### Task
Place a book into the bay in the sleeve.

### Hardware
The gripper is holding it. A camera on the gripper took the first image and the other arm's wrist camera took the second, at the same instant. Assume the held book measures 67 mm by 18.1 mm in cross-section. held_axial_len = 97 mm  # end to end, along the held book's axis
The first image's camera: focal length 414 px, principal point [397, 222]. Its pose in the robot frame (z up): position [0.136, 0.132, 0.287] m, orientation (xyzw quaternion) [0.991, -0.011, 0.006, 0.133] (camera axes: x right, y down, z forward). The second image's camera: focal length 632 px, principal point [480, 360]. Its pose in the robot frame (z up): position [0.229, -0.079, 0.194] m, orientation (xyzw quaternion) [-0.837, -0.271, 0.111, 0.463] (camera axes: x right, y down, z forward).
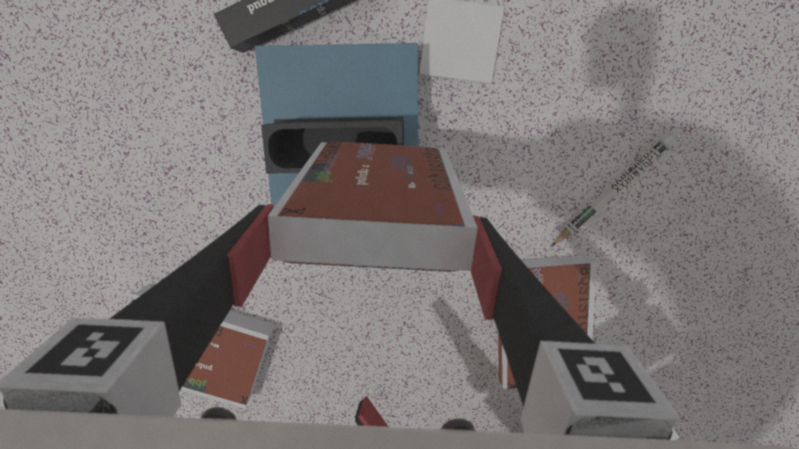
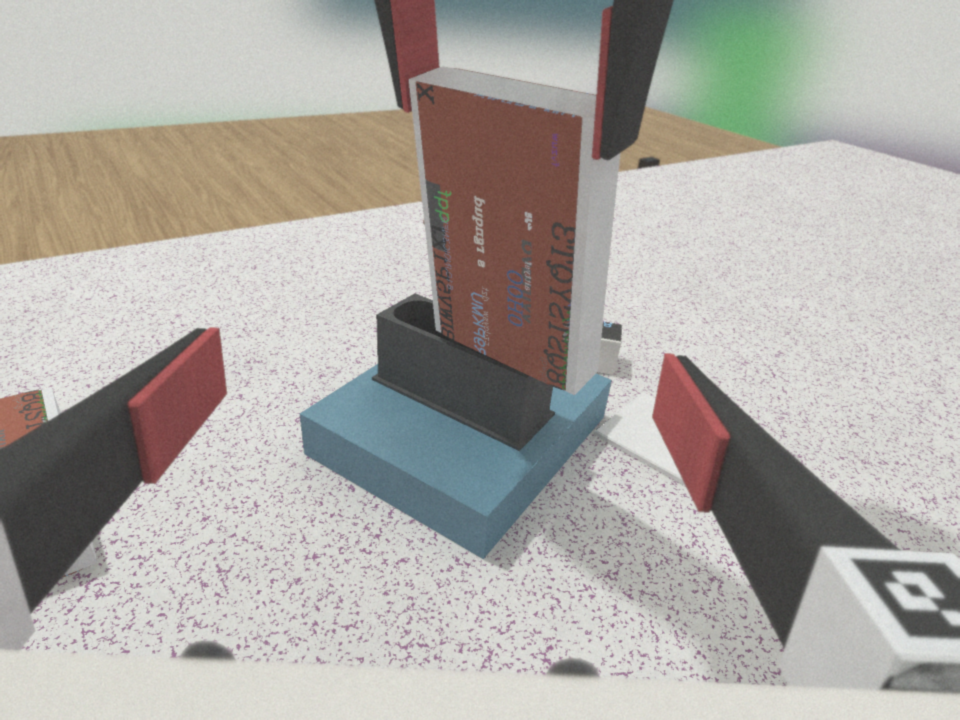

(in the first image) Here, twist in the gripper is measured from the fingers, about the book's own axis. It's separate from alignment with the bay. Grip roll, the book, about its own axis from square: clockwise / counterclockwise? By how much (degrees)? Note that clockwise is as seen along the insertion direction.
0 degrees
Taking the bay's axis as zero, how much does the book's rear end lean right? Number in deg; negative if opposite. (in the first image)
-1
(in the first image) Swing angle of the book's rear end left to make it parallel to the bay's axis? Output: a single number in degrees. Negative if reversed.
-1
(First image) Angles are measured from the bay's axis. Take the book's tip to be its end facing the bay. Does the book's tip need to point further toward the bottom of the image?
Yes
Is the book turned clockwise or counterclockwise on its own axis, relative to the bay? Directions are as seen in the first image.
clockwise
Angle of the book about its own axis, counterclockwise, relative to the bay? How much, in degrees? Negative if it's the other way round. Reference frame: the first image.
-5
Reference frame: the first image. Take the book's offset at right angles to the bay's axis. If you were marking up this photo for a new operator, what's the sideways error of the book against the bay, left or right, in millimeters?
Right, 26.9 mm
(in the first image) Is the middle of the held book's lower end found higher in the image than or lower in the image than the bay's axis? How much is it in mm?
lower, 6.4 mm
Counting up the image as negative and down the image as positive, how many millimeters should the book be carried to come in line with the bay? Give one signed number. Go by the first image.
-6.4 mm
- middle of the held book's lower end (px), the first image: [382, 160]
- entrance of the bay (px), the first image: [332, 147]
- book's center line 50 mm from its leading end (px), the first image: [377, 193]
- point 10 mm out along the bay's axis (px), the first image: [330, 149]
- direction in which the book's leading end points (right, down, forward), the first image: [0.00, -0.41, 0.91]
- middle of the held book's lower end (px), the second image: [511, 349]
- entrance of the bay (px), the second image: [465, 331]
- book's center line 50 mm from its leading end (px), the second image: [510, 234]
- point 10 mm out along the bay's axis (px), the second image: [466, 310]
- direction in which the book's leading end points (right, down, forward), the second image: [0.04, 0.76, 0.64]
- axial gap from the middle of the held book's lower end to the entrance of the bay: 5.4 mm
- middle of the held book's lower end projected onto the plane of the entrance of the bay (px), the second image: [510, 360]
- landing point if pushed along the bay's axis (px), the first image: [382, 159]
